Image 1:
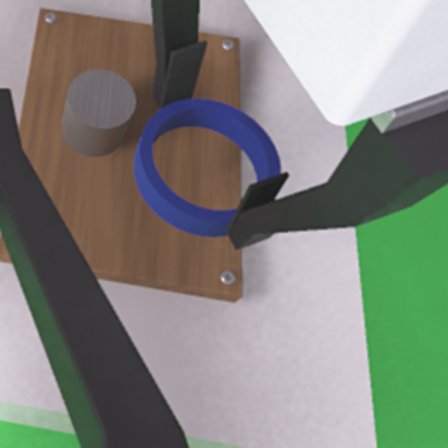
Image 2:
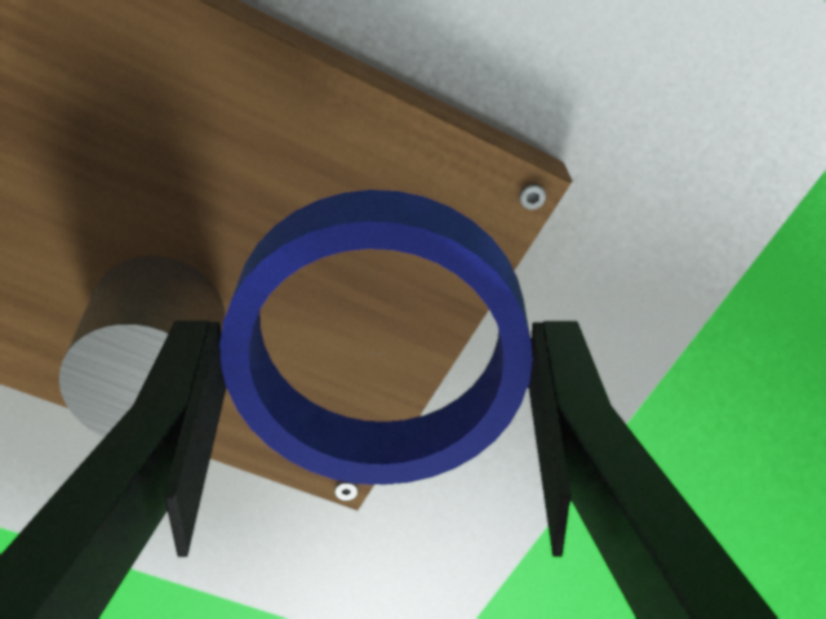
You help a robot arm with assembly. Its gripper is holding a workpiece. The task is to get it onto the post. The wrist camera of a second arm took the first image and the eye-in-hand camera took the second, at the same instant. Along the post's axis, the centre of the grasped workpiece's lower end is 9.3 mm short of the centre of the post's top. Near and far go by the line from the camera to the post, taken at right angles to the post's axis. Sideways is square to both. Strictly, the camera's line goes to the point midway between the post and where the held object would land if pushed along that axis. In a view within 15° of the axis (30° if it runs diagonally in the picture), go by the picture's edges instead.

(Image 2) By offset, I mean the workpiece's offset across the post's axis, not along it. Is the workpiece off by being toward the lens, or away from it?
Toward the lens, 25.2 mm.
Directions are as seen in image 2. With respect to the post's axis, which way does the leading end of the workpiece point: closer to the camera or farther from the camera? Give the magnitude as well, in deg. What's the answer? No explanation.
1° farther
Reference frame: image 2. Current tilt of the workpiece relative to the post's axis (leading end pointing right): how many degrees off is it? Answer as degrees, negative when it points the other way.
4
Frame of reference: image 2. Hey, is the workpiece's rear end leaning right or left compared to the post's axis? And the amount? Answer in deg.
4° left
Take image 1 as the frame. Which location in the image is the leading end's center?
(200, 173)
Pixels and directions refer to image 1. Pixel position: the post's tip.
(101, 98)
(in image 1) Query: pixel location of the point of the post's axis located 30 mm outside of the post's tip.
(115, 52)
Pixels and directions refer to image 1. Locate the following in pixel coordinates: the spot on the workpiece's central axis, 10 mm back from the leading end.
(209, 159)
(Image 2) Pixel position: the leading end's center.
(379, 324)
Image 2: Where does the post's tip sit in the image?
(135, 387)
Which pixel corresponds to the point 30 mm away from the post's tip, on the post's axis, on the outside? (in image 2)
(97, 508)
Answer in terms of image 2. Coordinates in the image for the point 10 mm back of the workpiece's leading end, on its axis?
(376, 358)
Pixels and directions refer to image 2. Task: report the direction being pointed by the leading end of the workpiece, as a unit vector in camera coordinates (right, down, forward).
[0.02, -0.49, 0.87]
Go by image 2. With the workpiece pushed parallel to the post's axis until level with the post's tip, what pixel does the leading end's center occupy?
(378, 293)
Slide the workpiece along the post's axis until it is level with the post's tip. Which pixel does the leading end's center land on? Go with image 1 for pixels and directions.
(193, 184)
